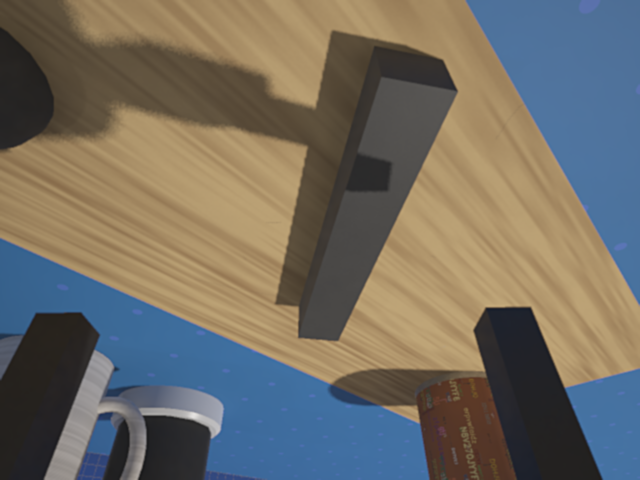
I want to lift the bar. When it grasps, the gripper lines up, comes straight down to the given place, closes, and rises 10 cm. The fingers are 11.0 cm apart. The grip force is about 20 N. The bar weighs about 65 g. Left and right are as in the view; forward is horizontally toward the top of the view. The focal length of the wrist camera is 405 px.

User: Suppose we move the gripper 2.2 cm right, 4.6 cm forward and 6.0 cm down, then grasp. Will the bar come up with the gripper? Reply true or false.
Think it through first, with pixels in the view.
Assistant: Open fingertips: [174, 66] and [543, 62]
Their height above the table: 1.0 cm
Way in: clear.
The fingers overlap it by 1.0 cm from their tips.
Width at the pads: 2.3 cm
Once gripped, the pads press on it head-on.
Weight: about 65 g
Center of mass: [351, 236], 7.5 cm horizontally from the middle of where it's gripped
The pads can hold that.
Answer: true
